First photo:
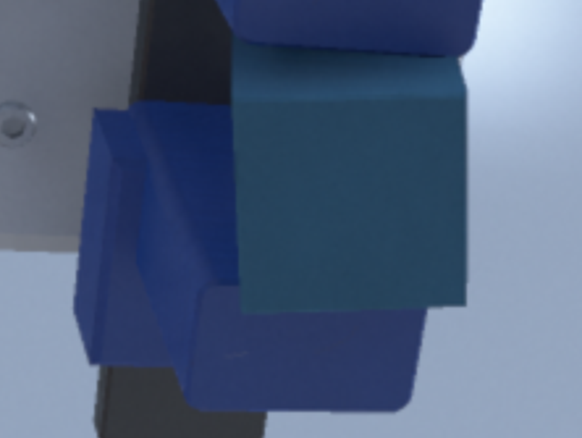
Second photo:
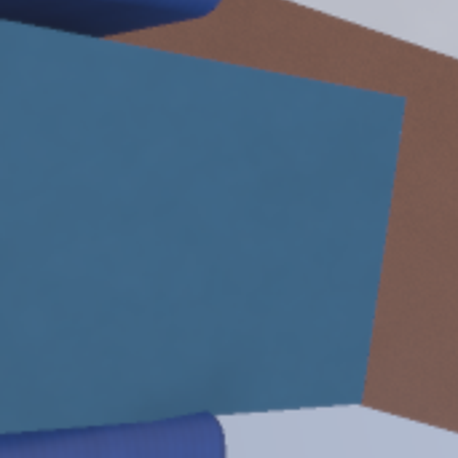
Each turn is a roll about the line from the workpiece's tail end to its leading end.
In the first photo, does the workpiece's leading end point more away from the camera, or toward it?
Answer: toward

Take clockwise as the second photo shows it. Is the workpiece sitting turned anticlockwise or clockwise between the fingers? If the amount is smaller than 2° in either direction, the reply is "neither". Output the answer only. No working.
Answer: clockwise

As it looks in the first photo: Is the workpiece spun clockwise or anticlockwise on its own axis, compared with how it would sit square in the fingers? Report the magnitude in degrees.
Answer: anticlockwise, 9°
